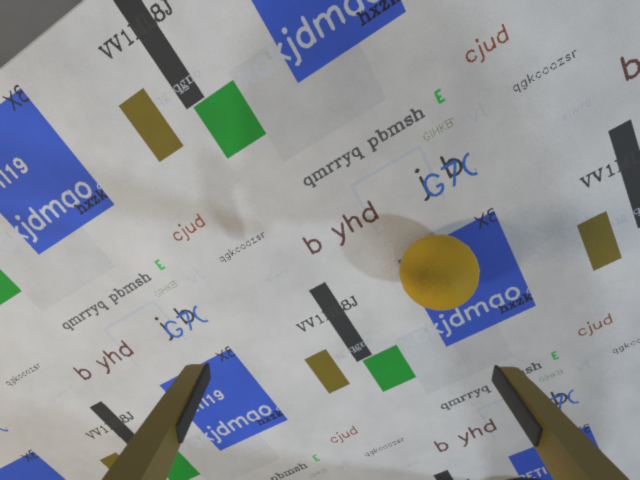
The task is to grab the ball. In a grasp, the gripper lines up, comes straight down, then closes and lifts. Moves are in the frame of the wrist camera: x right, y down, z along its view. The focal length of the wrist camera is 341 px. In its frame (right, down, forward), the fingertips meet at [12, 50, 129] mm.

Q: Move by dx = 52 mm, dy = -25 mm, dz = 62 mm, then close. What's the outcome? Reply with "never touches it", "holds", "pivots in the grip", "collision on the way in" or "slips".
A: holds
